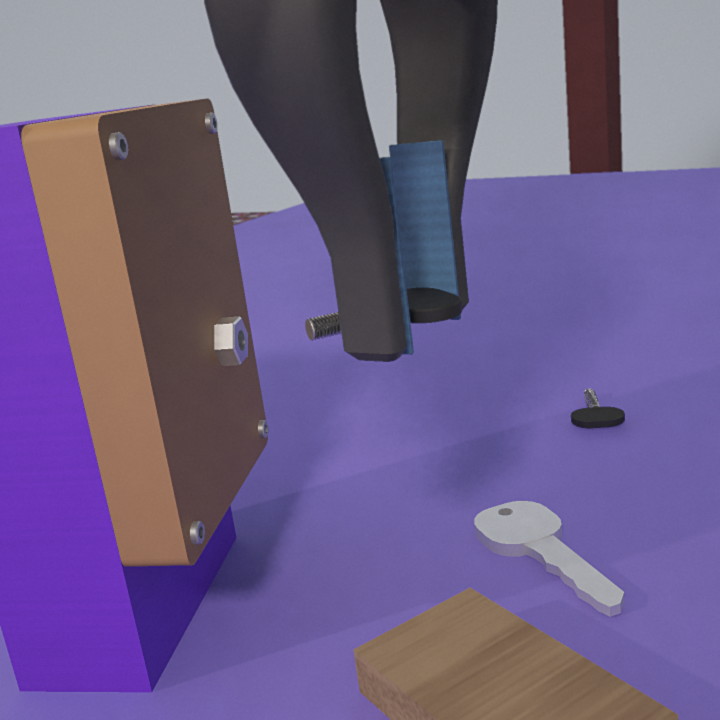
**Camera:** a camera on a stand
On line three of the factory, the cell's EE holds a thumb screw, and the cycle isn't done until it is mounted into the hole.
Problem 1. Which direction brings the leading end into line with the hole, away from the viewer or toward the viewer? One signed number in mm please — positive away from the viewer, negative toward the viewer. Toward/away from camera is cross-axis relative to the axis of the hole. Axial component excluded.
+46.1

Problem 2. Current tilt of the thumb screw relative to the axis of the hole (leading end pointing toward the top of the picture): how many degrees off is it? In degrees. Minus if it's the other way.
-8.3

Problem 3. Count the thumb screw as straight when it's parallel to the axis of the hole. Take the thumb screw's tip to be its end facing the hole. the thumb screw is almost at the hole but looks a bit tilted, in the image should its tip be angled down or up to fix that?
its tip should be angled up.

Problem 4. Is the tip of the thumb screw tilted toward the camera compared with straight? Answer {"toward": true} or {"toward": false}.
{"toward": true}

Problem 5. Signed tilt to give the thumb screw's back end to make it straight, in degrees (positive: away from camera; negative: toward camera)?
-33.5°
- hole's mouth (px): (241, 340)
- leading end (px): (309, 329)
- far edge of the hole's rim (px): (244, 340)
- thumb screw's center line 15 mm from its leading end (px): (387, 312)
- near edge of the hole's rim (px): (238, 340)
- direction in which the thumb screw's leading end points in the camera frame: [-0.90, 0.22, -0.38]

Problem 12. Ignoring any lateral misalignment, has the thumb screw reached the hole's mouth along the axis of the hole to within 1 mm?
no
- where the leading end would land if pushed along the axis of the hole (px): (158, 340)
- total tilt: 34.4°
